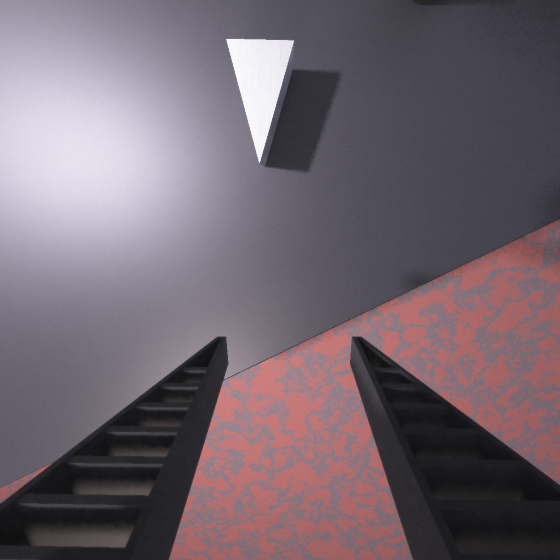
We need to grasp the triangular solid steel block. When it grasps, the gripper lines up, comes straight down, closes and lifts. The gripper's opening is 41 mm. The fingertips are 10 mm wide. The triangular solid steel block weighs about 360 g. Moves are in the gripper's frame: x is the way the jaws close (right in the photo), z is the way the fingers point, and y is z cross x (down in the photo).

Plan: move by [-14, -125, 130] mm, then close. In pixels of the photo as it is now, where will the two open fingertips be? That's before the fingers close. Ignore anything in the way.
[230, 60] and [296, 58]

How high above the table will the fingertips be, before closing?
15 mm

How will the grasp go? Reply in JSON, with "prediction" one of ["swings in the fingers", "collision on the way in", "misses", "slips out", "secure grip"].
{"prediction": "secure grip"}

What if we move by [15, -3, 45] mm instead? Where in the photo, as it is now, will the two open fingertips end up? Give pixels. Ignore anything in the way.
[277, 293] and [364, 292]

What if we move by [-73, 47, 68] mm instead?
[135, 357] and [201, 357]

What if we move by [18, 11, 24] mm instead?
[282, 341] and [380, 340]

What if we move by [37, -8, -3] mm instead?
[341, 333] and [474, 333]
